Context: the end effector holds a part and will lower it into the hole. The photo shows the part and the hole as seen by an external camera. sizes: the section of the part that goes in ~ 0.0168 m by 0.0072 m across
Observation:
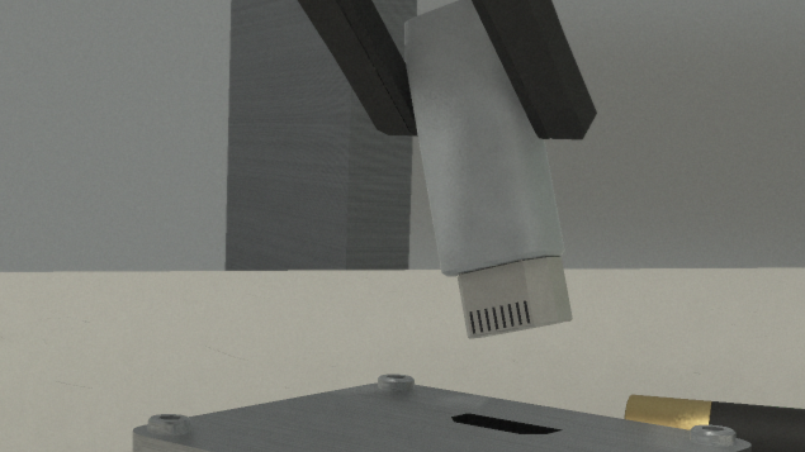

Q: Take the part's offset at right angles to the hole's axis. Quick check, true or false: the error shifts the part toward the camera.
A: False
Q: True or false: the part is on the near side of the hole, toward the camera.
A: False
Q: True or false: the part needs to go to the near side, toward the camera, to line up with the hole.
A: True
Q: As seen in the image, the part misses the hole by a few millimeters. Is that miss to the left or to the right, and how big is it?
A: To the right, 1.6 mm
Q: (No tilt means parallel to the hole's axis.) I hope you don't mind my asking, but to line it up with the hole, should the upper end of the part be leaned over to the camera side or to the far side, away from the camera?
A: Camera side
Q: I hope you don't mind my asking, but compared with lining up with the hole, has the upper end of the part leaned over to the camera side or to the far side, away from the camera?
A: Far side
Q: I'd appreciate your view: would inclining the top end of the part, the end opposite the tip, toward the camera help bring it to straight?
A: Yes
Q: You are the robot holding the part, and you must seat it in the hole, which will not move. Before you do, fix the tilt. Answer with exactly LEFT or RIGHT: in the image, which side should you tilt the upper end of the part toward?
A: RIGHT
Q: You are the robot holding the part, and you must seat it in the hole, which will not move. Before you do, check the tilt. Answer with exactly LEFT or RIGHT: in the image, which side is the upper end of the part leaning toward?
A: LEFT
